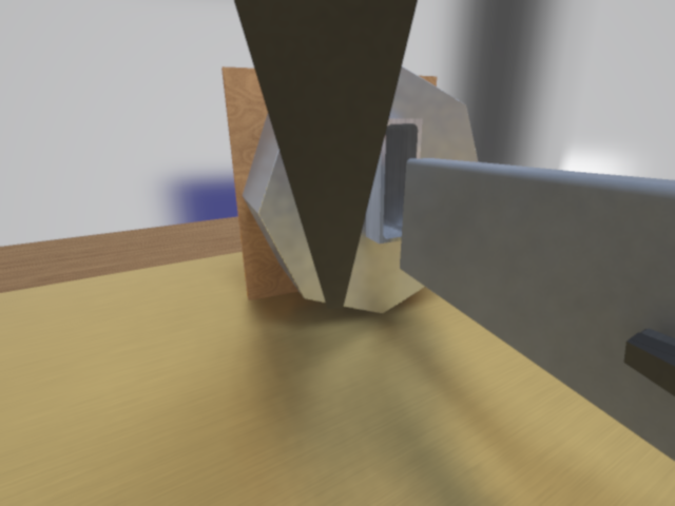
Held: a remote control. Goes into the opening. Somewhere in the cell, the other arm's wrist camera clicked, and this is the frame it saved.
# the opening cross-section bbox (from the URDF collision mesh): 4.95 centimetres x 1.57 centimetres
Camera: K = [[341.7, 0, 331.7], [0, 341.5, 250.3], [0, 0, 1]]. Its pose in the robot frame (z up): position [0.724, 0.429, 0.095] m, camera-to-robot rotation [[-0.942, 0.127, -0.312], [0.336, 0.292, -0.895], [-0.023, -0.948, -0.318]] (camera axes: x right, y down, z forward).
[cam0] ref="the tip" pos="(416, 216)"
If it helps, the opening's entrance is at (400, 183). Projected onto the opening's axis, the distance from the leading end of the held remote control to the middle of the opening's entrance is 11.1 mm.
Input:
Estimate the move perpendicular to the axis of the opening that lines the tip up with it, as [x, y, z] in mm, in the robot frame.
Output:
[1.8, 0.1, 12.7]

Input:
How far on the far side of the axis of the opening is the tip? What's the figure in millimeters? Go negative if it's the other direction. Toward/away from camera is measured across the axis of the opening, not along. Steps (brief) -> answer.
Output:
Tip at (416, 216), opening at (400, 183)
Gap along the axis ≈ 11.1 mm
Pushed straight in, it lands at (402, 211)
Its miss has a component of 10.5 px away from the camera
Scale that way ≈ 1.88 px/mm
Offset = 10.5 / 1.88 = 5.6 mm
So: 5.6

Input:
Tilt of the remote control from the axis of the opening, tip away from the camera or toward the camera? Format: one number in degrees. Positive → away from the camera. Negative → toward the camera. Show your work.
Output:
Tip at (416, 216)
50 mm back along its center line: (507, 251)
If it were straight, that would be at (515, 249)
The difference has a component of 6.0 px toward the camera
At about 2.35 px/mm, that's 6.0 / 2.35 = 2.6 mm
Its rear end leans asin(2.6 / 50) = 3° that way, so its tip points away from the camera
So: 3

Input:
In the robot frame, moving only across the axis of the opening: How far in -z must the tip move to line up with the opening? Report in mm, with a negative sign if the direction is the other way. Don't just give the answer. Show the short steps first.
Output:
Move down in the image ≈ -11.6 mm, along [0.30, 0.01, -0.95]
Move away from the camera ≈ -5.6 mm, along [-0.95, -0.03, -0.30]
z: -11.6 × -0.95 + -5.6 × -0.3 = 12.7 mm
So: -12.7

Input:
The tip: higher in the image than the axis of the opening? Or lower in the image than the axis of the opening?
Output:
Lower

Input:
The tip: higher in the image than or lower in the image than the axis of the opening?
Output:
Lower

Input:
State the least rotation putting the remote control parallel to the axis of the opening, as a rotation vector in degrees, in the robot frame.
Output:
[0, 0, 3]

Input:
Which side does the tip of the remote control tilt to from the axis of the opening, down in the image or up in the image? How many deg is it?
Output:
Up, 1°

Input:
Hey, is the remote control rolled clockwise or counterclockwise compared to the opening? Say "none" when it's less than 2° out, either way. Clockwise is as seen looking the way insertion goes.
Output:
none

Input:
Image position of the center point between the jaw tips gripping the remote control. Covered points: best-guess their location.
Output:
(673, 315)

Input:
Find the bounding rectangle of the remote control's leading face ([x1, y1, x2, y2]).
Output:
[399, 159, 434, 268]

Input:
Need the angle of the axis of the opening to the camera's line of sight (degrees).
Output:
33°

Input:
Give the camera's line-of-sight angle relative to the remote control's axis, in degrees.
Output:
34°

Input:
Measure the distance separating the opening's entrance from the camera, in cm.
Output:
15.6 cm

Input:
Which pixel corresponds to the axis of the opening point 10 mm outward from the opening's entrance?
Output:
(413, 186)

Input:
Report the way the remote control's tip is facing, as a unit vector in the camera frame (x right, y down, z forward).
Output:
[-0.31, -0.30, 0.90]
